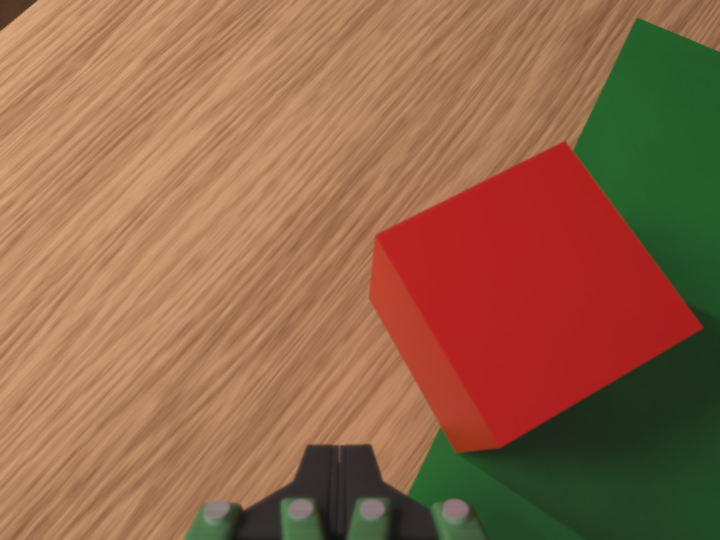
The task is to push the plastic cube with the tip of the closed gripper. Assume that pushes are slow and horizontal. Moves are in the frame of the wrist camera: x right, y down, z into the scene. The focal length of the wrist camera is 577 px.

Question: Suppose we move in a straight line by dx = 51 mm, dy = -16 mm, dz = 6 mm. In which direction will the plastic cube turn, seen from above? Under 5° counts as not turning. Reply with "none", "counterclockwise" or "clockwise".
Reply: counterclockwise

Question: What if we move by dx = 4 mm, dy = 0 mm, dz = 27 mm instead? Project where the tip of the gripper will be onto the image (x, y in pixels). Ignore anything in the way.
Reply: (357, 447)

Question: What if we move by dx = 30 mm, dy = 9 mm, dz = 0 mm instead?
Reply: (474, 524)
